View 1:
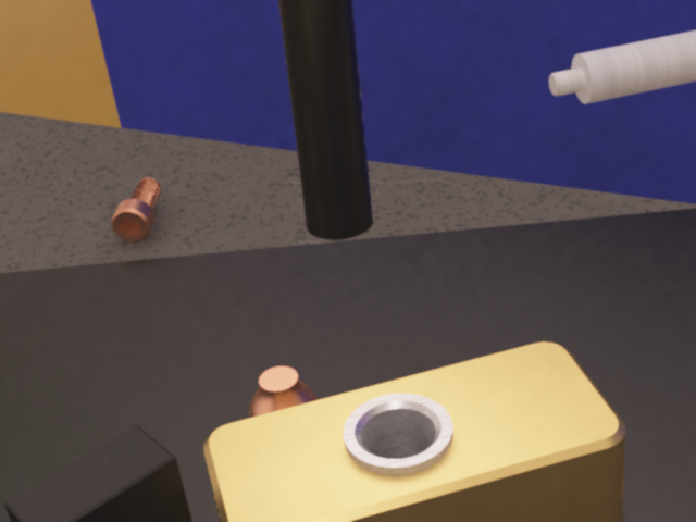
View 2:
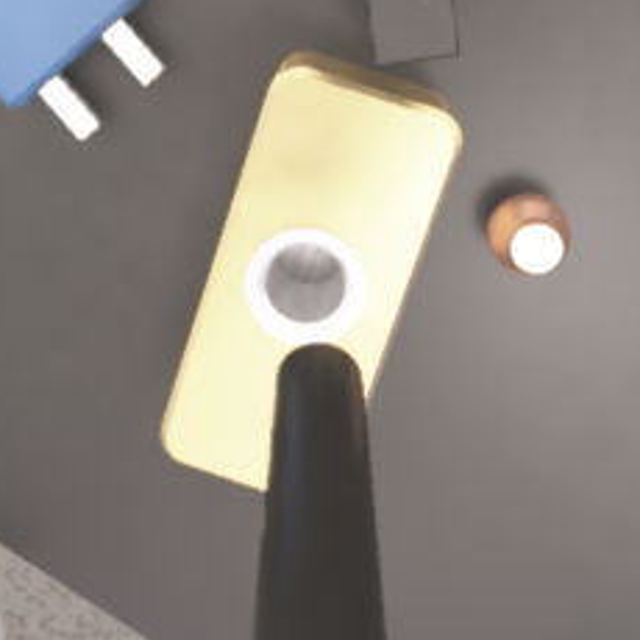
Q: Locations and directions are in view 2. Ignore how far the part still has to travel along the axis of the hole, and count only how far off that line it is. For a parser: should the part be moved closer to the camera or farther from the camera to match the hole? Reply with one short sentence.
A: It should be moved farther from the camera.

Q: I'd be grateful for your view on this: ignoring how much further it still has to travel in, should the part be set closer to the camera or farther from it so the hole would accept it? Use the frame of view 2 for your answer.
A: farther

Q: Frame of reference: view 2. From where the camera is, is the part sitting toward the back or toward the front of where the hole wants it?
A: front

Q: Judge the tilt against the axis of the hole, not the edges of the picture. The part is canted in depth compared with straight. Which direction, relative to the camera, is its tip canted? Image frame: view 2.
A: Toward the camera

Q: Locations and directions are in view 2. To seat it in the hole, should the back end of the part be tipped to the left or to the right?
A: left

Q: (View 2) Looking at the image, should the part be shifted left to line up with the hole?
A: Yes

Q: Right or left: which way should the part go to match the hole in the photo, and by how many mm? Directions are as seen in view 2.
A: Left, 5 mm
